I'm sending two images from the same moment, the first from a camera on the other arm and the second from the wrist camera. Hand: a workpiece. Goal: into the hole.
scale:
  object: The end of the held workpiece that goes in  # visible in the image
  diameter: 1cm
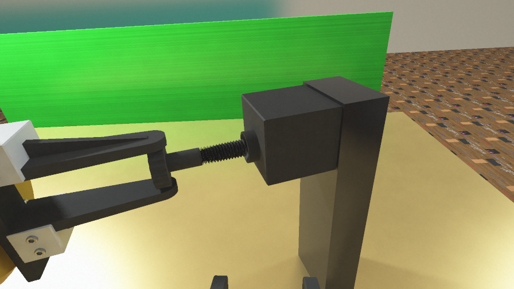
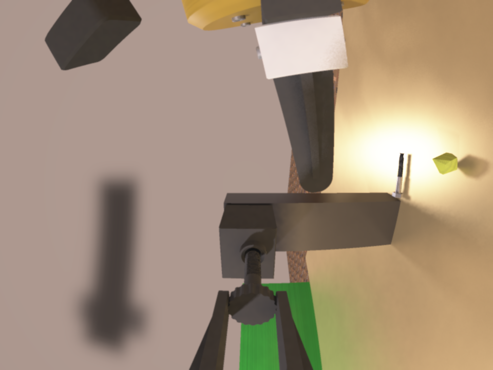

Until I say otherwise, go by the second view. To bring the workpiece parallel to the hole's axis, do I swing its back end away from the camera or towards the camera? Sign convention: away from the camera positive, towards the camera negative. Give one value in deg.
0

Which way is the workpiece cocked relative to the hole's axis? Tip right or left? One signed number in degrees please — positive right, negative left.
0
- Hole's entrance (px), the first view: (244, 147)
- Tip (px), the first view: (244, 147)
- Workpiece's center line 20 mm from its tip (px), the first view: (208, 154)
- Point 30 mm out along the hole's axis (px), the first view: (189, 158)
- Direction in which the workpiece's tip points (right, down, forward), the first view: [0.95, -0.19, 0.24]
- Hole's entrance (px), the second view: (252, 256)
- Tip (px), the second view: (252, 256)
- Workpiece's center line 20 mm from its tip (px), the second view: (252, 275)
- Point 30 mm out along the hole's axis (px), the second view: (252, 286)
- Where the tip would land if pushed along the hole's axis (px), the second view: (252, 256)
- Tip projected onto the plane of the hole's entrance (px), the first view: (244, 147)
